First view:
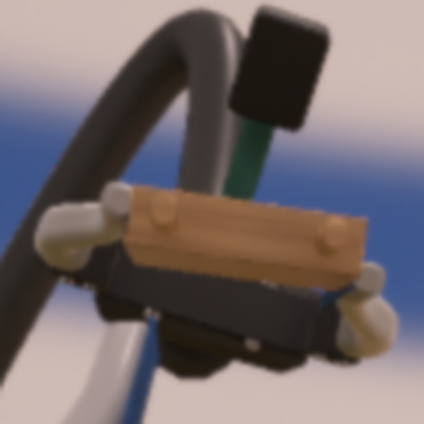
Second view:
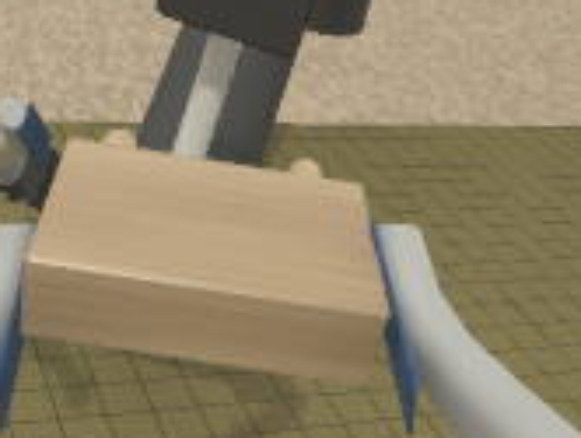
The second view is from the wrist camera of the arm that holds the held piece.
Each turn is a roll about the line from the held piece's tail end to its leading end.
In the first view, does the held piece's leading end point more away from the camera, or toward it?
toward

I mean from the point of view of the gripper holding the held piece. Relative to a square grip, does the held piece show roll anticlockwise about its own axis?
no
